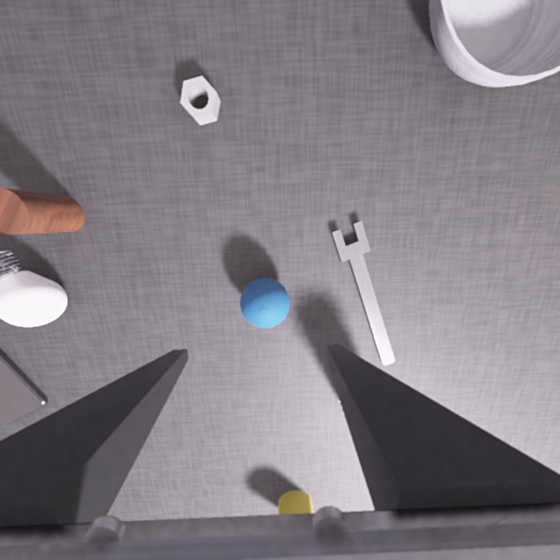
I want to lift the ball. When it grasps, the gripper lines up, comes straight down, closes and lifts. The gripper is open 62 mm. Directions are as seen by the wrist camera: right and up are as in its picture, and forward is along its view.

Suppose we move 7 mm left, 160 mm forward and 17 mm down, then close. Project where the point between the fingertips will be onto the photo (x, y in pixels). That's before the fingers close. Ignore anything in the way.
[264, 322]

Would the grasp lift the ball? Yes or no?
No

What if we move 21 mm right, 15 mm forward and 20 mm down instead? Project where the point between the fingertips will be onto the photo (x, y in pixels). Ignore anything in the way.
[299, 380]

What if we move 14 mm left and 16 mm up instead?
[226, 316]

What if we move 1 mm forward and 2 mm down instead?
[257, 354]

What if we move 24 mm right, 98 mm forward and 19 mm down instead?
[295, 337]
